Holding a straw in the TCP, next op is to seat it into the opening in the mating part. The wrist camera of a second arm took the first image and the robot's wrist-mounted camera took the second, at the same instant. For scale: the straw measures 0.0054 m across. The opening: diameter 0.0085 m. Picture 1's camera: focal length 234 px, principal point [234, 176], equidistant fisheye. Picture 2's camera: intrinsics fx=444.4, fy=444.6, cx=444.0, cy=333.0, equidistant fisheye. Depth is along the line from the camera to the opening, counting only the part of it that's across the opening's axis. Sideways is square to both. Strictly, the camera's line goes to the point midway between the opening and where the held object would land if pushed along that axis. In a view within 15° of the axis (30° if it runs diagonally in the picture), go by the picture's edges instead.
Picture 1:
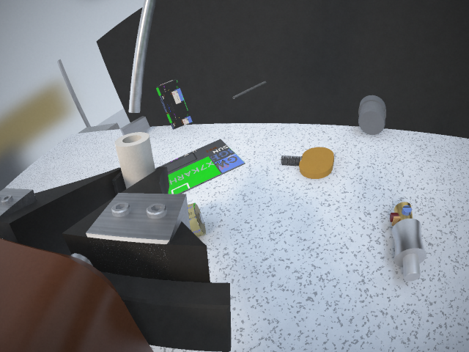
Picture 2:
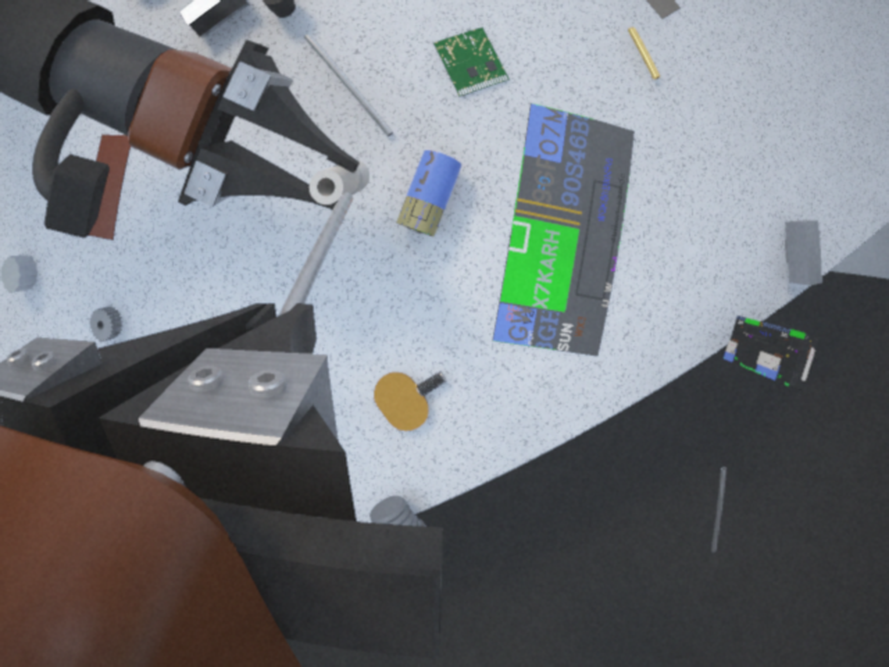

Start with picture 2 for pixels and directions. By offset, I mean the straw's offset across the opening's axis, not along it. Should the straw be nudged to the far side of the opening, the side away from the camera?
Yes
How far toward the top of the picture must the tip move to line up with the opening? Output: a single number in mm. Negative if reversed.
+8.4
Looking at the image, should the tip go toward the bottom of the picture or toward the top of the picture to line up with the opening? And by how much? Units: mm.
up, 8.4 mm
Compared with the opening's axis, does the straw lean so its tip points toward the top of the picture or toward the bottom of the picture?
up
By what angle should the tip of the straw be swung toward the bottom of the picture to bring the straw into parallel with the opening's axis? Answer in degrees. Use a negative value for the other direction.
+13
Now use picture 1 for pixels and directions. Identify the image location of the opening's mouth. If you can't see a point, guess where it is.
[131, 138]
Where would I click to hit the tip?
[134, 111]
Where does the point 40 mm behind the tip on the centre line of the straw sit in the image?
[145, 25]
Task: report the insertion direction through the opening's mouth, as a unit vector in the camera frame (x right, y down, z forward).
[0.00, 0.85, 0.53]
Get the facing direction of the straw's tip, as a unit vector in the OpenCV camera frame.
[-0.17, 0.91, 0.38]
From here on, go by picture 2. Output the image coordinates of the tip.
[346, 198]
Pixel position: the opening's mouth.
[326, 187]
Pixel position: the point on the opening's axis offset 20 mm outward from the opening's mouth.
[311, 193]
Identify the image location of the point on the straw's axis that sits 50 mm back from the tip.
[317, 255]
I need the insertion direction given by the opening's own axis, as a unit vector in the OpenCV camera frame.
[0.04, -0.43, 0.90]
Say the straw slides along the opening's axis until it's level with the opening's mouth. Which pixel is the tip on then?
[351, 195]
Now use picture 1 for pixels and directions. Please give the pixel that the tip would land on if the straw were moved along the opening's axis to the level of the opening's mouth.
[137, 129]
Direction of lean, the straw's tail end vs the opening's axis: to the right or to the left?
right
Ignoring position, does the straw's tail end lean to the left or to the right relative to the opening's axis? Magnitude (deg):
right, 13 degrees
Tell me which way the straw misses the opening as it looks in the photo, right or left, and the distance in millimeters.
Right, 3.2 millimeters
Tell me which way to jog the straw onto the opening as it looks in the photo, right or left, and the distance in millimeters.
Left, 3.2 millimeters
